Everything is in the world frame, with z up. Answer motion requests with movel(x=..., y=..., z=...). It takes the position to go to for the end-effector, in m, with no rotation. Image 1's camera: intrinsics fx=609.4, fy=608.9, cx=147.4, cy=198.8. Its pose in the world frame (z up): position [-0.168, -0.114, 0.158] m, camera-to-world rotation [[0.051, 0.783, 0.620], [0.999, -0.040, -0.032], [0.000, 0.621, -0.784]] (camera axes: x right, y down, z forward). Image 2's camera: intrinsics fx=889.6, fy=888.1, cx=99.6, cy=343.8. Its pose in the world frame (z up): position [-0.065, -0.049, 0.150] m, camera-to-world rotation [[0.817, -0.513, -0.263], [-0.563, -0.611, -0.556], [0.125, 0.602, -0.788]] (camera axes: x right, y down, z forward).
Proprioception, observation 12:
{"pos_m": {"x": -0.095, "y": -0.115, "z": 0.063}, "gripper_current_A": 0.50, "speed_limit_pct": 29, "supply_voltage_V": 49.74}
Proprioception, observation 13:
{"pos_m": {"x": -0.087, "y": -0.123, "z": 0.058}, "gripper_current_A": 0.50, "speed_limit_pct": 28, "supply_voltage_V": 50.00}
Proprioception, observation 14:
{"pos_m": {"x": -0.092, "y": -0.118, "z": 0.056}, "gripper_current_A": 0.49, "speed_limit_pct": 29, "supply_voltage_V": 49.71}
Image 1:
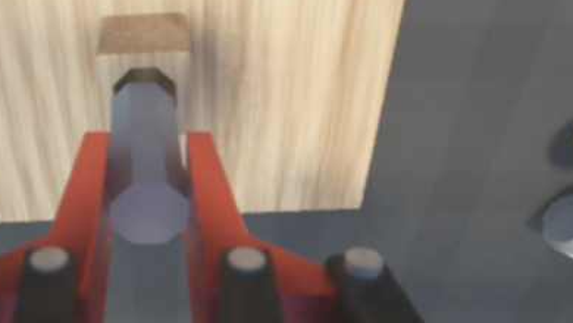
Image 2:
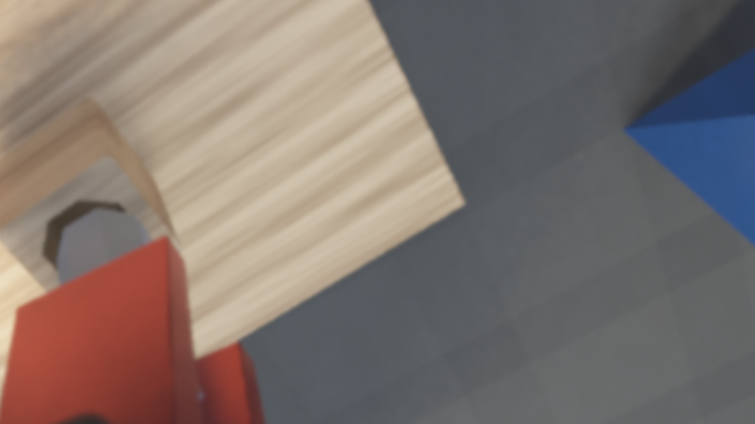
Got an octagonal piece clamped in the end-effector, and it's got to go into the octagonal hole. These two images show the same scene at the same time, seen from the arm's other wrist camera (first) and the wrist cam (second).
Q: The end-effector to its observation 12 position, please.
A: movel(x=-0.095, y=-0.115, z=0.063)

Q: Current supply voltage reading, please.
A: 49.71 V

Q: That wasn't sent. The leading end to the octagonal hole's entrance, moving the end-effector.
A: movel(x=-0.094, y=-0.117, z=0.052)
